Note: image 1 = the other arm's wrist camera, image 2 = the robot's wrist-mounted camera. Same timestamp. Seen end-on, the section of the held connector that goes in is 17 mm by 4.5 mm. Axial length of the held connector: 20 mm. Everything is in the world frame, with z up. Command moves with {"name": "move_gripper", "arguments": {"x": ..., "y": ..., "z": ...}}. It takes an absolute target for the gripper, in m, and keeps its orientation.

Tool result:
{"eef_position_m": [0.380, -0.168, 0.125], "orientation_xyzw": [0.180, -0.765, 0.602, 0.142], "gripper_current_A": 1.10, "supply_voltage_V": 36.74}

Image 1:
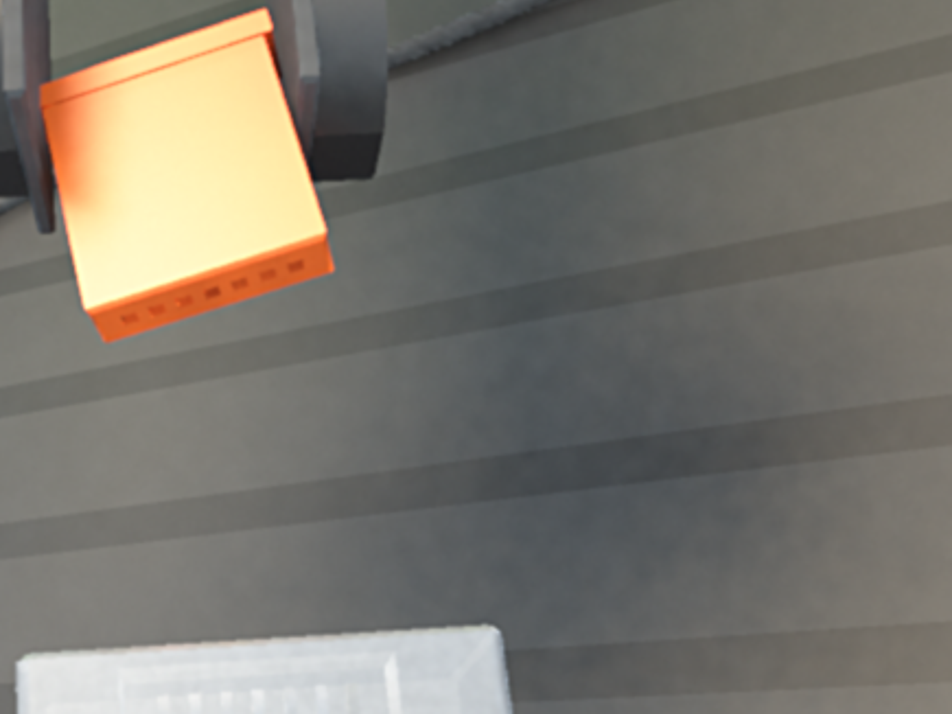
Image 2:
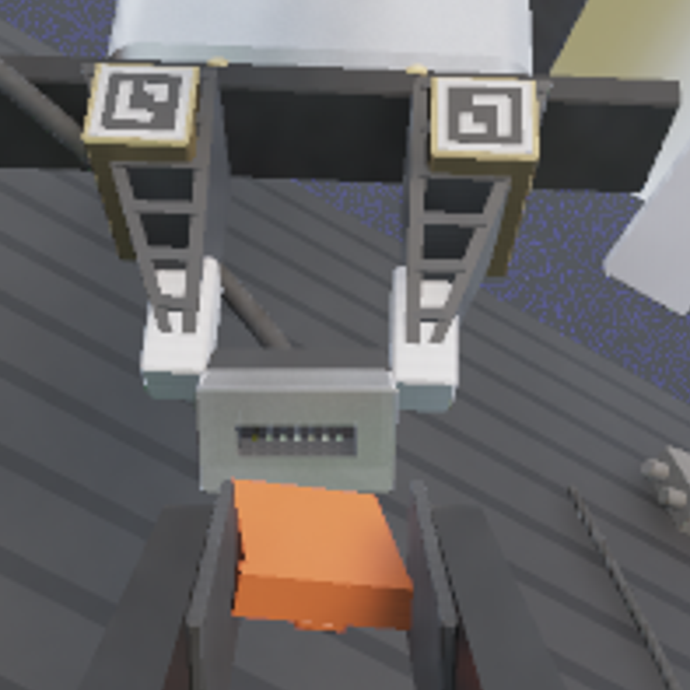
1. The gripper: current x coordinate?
0.380
